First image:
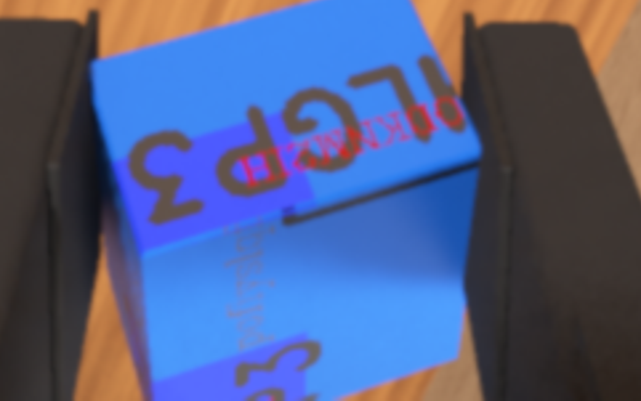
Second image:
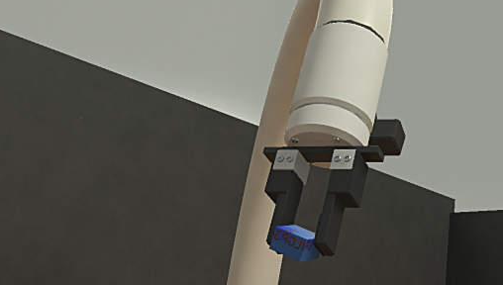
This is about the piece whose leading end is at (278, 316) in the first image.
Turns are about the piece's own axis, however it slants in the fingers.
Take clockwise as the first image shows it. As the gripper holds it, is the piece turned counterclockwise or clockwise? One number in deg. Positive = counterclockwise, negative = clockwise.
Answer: 19
